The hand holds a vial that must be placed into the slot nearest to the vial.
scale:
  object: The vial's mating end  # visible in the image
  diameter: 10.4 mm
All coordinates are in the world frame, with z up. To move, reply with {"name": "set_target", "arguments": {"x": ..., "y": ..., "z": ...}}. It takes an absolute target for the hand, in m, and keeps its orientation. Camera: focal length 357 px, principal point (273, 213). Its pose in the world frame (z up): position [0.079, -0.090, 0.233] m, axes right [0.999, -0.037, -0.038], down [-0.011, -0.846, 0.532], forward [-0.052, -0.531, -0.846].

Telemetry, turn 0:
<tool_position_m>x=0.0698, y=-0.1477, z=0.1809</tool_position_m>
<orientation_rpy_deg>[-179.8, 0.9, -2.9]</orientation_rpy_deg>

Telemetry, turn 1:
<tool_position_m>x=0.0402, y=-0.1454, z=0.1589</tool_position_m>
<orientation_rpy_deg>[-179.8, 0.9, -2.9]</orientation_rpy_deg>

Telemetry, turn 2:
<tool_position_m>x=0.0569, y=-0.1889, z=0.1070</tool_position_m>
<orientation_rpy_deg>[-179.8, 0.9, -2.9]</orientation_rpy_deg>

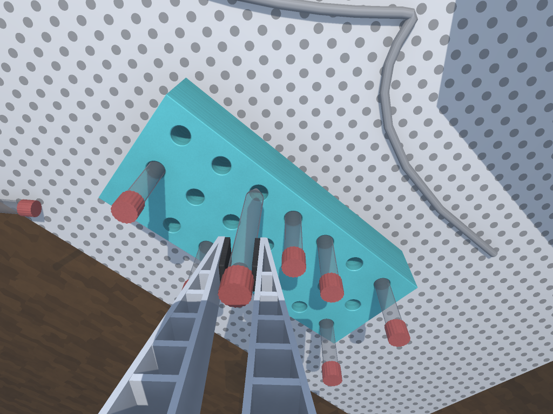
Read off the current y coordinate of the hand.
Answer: -0.1889 m
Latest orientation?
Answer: [-179.8, 0.9, -2.9]
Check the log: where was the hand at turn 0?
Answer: x=0.0698, y=-0.1477, z=0.1809
